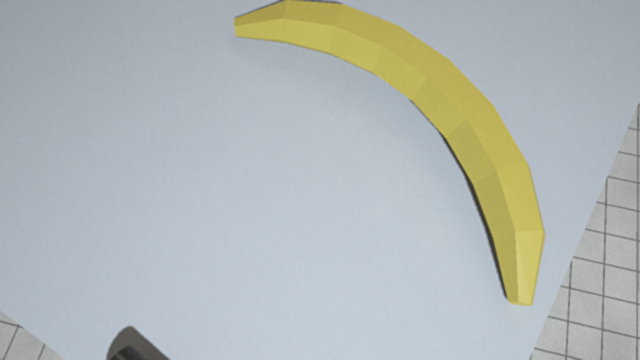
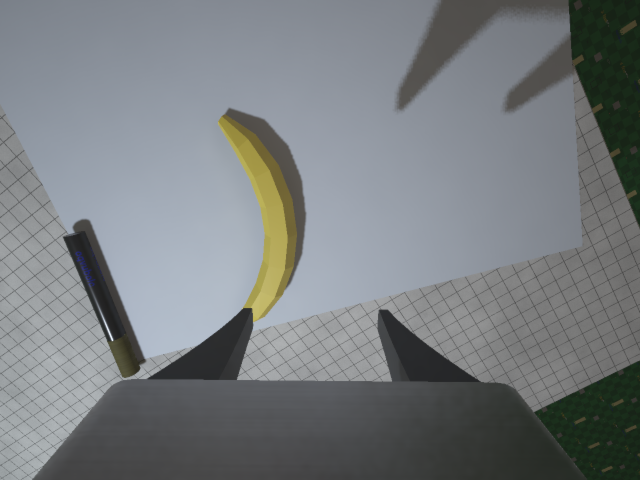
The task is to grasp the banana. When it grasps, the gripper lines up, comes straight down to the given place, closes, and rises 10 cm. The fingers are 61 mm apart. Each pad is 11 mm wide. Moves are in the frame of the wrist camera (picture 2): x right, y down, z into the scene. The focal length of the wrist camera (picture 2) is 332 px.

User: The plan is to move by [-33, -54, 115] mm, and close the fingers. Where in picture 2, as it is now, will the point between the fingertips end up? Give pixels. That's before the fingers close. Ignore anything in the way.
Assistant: [277, 221]

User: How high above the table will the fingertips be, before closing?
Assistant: 7 mm

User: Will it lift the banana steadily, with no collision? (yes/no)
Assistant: yes

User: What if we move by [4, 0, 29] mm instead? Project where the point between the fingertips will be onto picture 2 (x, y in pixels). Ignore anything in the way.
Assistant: [323, 306]

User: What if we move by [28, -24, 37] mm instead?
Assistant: [363, 262]

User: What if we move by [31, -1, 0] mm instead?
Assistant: [378, 316]

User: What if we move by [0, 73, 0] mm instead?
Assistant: [315, 466]

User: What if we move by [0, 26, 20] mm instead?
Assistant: [316, 356]

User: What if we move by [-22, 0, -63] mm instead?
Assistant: [237, 368]

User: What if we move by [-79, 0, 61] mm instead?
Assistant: [200, 296]

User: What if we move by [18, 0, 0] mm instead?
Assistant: [352, 318]
